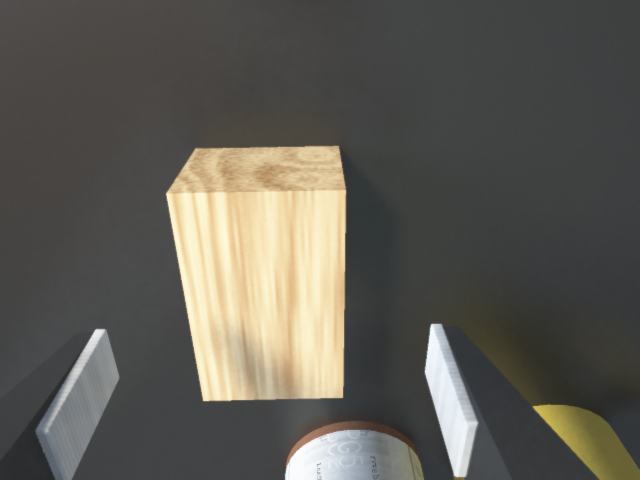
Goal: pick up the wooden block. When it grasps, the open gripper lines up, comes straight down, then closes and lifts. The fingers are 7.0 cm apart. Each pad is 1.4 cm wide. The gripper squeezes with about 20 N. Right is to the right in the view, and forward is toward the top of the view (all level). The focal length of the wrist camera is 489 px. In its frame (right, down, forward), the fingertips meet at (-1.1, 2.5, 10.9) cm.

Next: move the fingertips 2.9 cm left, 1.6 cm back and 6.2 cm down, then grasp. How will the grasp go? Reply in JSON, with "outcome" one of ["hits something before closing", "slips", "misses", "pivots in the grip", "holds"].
{"outcome": "hits something before closing"}

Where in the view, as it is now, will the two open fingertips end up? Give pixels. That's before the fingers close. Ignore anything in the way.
(101, 267) and (302, 264)

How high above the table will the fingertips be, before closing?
1.2 cm

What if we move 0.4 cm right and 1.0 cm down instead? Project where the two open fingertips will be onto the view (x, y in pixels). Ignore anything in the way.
(145, 324) and (434, 319)

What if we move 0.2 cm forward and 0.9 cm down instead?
(126, 319) and (420, 314)

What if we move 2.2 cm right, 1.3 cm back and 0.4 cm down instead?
(222, 380) and (509, 375)

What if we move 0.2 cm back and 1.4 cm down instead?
(135, 321) and (415, 316)

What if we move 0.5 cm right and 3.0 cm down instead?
(171, 278) and (423, 274)

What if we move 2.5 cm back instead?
(134, 430) and (416, 425)
